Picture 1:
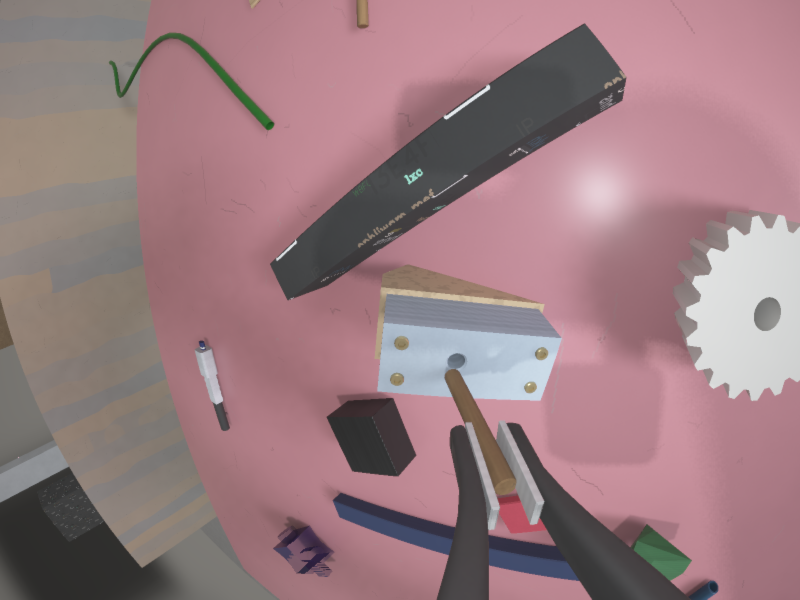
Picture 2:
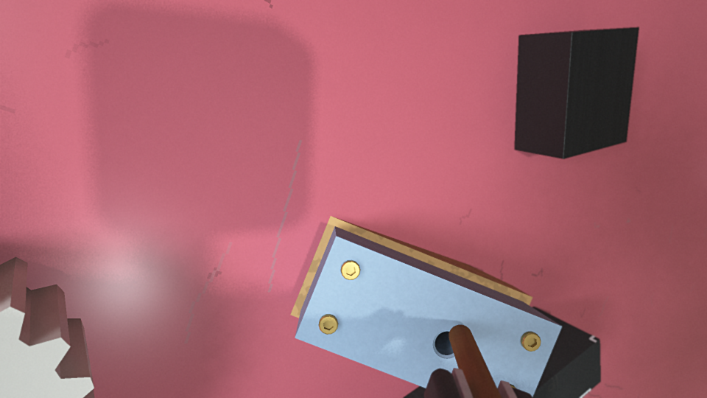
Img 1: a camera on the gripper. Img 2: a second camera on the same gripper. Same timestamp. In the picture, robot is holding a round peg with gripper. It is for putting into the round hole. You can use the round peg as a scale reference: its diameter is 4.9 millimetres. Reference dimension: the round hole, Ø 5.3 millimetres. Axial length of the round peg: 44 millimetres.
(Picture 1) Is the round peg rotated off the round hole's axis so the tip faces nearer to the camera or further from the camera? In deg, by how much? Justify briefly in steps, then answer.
If it were straight, the round peg would be seen about 35° from end-on
It's seen about 35° from end-on
Its rear end leans 35 - 35 = 0°
Final answer: 0°

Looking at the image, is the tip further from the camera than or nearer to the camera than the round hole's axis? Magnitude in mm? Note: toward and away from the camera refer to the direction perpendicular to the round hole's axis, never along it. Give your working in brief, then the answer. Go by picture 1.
Picture 1: tip at (452, 375), round hole at (456, 362)
Picture 2: tip at (460, 335), round hole at (447, 344)
Let g be the gap along the axis, d the offset away from picture 1's camera, and s the offset to the right in picture 1
s ≈ -2.1 mm
In picture 1 it looks 3.4 mm out along the axis: 0.55 g + 0.83 d + 0.02 s = 3.4
In picture 2 it looks 0.1 mm out along the axis: 0.39 g - 0.74 d - 0.54 s = 0.1
Solving: g = 2.3 mm, d = 2.6 mm
Final answer: 2.6 mm further

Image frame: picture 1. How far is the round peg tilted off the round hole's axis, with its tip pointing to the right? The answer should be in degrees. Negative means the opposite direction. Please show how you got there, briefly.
Tip at (452, 375)
30 mm back along its center line: (484, 443)
If it were straight, that would be at (467, 449)
The difference has a component of 18.2 px to the right
At about 4.49 px/mm, that's 18.2 / 4.49 = 4.1 mm
Its rear end leans asin(4.1 / 30) = 8° that way, so its tip points to the left
Final answer: -8
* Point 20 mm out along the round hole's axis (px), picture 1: (467, 405)
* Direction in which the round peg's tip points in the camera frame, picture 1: [-0.13, -0.33, 0.94]
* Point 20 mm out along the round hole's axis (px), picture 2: (474, 382)
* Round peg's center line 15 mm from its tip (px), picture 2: (470, 363)
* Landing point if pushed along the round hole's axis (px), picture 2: (457, 332)
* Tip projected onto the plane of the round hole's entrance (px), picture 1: (451, 371)

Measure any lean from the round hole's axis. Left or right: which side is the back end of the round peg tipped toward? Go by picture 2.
Left

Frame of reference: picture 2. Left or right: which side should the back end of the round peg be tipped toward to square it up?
Right
